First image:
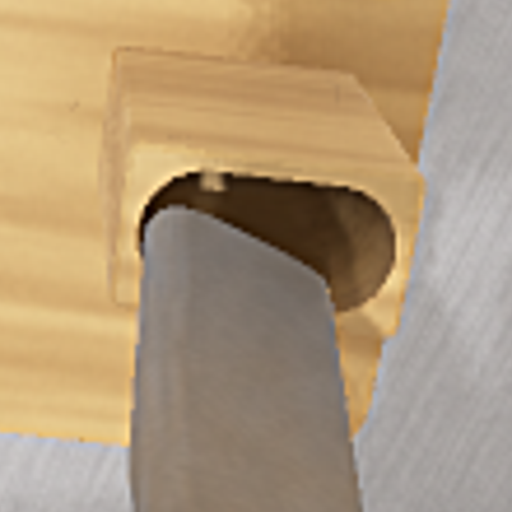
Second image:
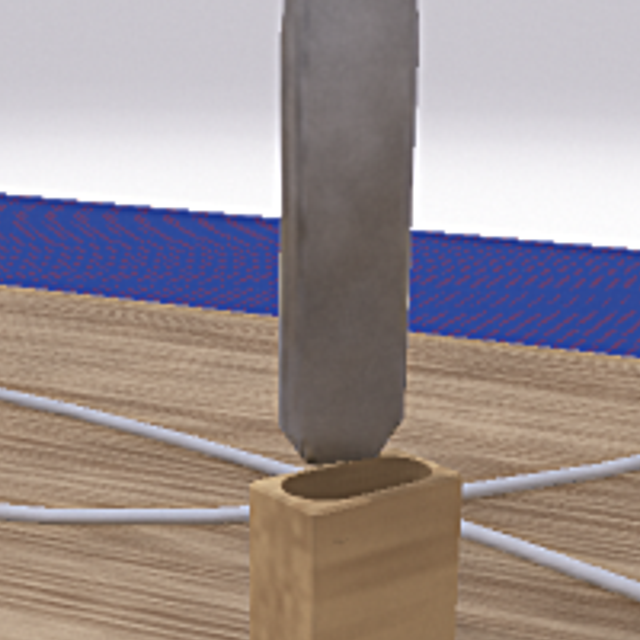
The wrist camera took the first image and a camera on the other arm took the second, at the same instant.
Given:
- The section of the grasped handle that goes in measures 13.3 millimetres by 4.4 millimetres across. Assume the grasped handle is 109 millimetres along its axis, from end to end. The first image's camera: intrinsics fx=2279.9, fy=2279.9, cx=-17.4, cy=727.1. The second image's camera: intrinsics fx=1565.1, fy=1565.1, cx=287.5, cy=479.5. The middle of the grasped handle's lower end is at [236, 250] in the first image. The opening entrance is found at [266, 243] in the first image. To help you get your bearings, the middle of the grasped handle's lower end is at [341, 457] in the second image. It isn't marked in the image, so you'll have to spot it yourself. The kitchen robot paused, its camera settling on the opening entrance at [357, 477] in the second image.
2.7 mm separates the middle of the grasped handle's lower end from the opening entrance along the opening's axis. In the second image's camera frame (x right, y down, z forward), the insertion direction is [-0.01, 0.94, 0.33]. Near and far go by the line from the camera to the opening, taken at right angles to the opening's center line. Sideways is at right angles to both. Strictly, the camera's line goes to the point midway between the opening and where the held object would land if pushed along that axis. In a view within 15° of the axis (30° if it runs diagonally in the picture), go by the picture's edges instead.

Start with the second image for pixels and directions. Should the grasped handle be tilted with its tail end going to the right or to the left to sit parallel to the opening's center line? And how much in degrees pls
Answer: 0.0 degrees

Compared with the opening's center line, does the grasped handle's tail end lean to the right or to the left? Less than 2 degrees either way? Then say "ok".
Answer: ok

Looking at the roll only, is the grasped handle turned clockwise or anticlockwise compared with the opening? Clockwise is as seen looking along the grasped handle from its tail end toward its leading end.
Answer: Clockwise

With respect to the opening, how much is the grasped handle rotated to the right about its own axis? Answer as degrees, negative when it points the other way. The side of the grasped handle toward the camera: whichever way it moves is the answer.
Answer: -19.3

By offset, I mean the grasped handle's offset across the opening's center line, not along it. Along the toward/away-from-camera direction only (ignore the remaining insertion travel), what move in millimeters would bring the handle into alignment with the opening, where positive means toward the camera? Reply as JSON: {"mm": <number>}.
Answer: {"mm": -1.5}

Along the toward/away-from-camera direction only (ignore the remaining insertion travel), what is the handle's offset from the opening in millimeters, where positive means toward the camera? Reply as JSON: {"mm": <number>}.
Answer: {"mm": 1.5}

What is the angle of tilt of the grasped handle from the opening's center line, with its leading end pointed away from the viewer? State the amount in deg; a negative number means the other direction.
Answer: +5.0

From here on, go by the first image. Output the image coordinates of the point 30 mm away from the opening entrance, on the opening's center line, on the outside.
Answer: [315, 377]

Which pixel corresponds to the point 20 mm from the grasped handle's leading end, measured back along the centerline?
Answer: [240, 356]

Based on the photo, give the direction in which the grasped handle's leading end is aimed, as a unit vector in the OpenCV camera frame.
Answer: [0.08, -0.49, 0.87]

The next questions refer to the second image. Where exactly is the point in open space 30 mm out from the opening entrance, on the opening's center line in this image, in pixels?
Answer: [365, 187]

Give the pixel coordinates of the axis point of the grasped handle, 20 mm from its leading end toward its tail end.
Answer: [345, 268]

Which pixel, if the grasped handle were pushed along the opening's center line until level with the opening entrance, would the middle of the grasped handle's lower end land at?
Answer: [340, 481]

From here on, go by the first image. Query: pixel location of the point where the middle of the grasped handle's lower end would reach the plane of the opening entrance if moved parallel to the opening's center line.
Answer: [233, 240]

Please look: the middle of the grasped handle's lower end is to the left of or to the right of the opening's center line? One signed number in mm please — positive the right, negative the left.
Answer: -2.1

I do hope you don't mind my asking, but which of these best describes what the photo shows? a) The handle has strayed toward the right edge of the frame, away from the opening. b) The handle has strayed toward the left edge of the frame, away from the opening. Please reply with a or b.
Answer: b

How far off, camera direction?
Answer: 1.0 mm too close to the camera.

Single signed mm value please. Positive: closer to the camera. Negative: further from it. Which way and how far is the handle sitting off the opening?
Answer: 1.0
